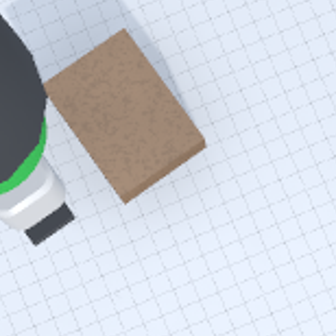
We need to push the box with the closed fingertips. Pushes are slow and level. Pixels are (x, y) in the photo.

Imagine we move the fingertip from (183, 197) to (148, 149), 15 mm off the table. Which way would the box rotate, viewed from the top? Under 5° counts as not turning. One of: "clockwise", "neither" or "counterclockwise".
neither
